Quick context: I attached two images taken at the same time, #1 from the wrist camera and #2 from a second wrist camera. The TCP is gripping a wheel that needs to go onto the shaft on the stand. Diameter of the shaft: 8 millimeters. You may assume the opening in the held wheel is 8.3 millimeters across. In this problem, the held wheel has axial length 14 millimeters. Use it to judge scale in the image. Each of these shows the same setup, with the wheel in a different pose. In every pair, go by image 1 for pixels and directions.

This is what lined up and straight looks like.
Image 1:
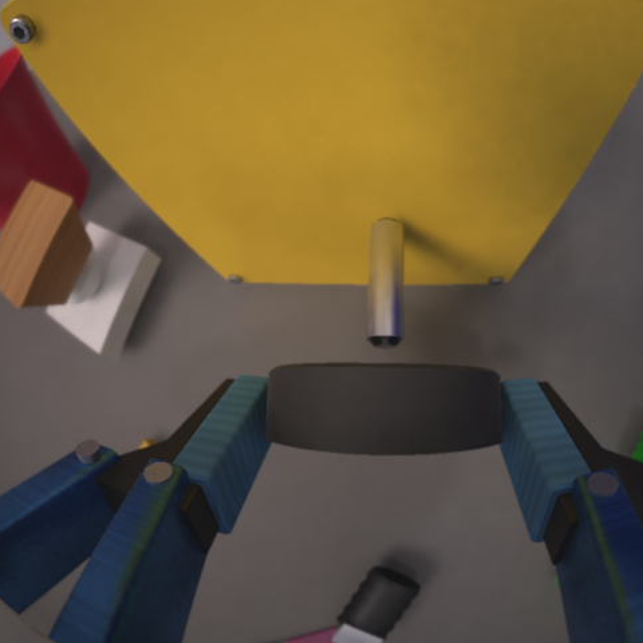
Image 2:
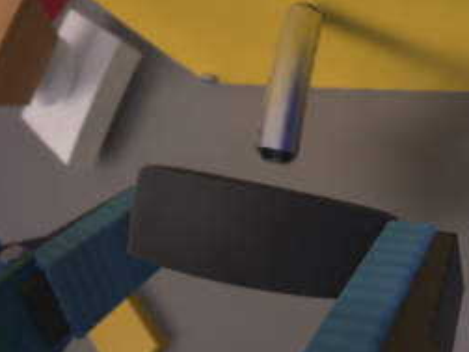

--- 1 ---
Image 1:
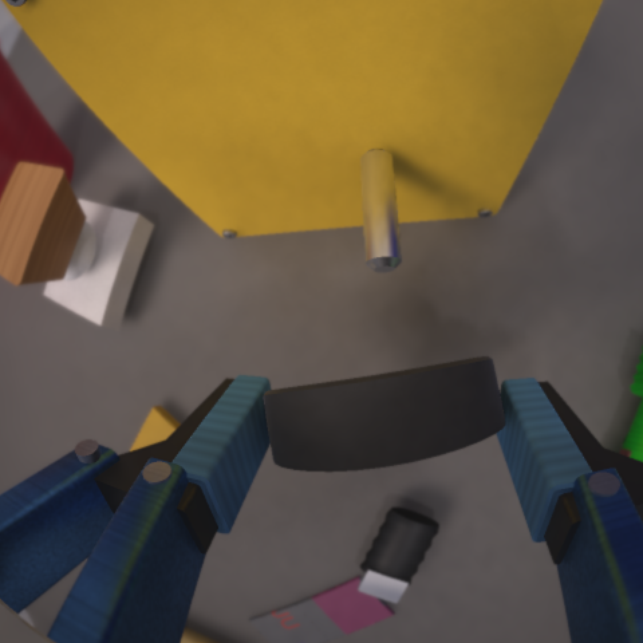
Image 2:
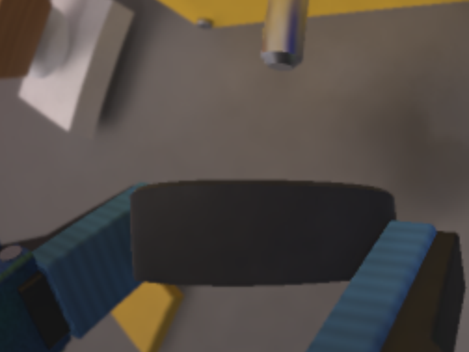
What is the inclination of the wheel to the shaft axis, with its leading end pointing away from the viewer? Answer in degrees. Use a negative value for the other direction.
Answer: 1
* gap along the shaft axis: 23.2 mm

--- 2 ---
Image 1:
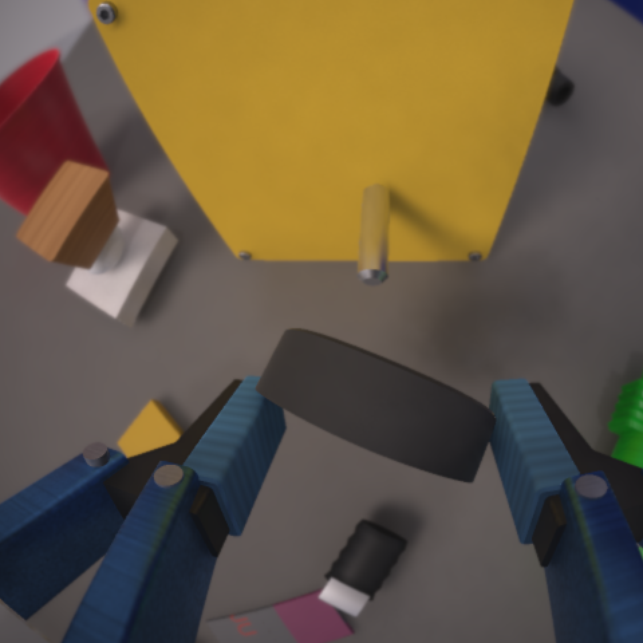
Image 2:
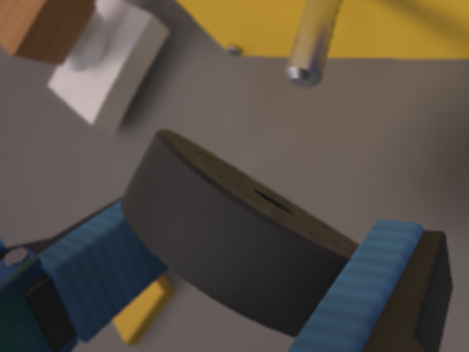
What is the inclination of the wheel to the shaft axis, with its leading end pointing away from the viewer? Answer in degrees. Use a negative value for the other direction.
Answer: -3
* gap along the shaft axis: 26.3 mm
